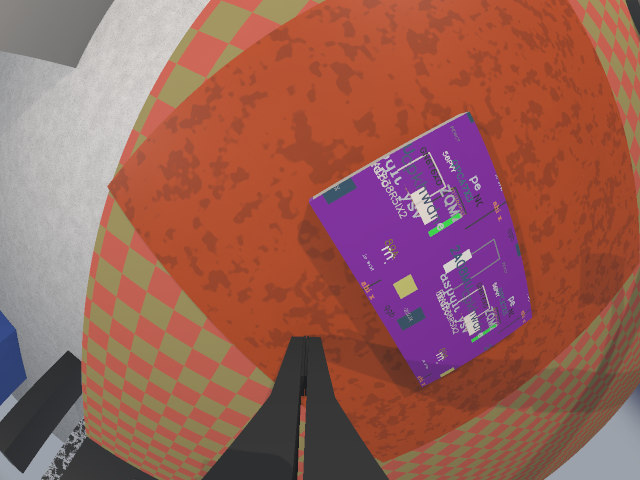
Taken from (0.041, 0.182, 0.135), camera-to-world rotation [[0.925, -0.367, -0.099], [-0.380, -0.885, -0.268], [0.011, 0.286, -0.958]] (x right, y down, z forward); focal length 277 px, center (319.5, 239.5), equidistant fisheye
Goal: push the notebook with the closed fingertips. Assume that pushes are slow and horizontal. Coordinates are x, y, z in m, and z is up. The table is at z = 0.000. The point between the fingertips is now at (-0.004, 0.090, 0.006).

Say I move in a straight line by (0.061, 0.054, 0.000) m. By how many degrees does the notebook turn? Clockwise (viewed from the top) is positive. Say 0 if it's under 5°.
22
